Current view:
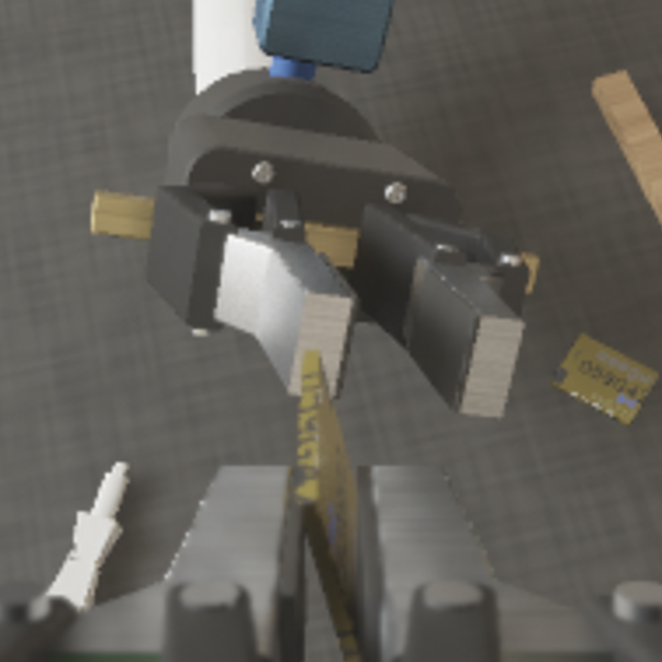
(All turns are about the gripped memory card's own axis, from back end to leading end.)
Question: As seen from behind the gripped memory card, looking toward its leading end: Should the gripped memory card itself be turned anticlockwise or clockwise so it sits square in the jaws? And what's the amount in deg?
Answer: 13 degrees clockwise
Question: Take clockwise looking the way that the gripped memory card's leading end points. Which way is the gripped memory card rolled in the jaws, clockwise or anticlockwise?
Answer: anticlockwise
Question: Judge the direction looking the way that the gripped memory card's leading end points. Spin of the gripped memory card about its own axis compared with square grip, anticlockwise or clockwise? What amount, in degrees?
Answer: 13 degrees anticlockwise
